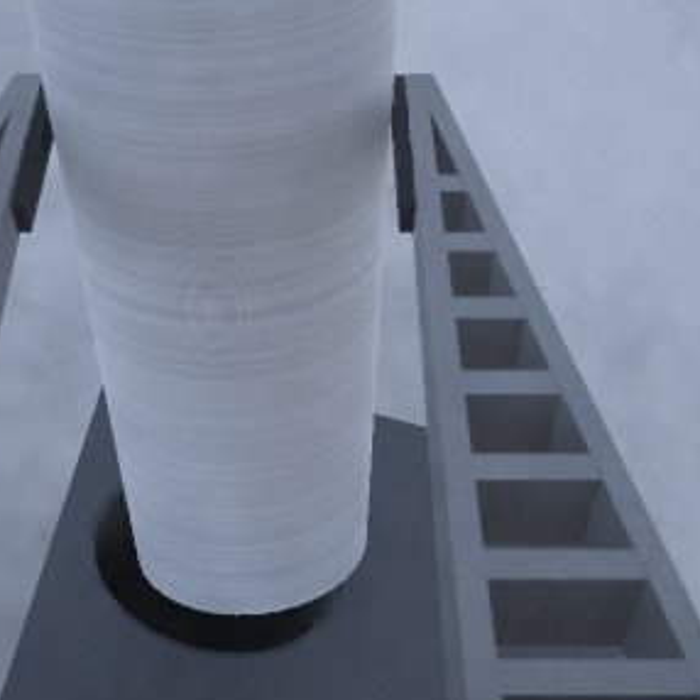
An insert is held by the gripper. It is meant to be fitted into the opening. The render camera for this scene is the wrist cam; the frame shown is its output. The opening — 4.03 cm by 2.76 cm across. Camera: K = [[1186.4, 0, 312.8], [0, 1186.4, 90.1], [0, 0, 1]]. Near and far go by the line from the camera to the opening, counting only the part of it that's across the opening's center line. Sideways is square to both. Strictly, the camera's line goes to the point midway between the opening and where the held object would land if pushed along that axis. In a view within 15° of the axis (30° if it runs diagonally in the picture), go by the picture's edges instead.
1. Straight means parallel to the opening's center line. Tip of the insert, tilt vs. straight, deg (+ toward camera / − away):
7°
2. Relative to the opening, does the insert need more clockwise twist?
Yes.
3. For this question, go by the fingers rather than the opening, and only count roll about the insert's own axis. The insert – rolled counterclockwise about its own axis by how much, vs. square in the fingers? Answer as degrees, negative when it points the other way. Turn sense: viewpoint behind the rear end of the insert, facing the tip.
+5
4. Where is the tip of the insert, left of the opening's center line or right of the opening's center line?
Right
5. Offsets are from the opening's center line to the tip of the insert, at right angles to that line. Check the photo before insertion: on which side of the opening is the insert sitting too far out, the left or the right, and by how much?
The right, 4 mm
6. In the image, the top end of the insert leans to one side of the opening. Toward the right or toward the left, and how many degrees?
Toward the left, 15°
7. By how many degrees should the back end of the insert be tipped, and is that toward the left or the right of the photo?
15°, toward the right.
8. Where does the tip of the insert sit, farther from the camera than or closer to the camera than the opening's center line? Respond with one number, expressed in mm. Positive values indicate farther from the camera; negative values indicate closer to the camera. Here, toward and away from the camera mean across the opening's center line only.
+3
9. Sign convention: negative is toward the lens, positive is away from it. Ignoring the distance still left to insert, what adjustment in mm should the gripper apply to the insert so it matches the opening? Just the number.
-3
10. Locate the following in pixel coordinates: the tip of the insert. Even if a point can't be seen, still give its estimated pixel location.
(252,544)
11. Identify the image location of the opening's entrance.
(217,556)
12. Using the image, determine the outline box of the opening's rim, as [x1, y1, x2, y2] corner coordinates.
[94, 469, 337, 651]
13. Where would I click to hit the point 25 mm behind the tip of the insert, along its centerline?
(247,459)
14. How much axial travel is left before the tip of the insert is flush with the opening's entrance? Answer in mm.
5 mm
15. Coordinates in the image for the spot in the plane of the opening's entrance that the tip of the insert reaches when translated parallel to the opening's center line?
(248,553)
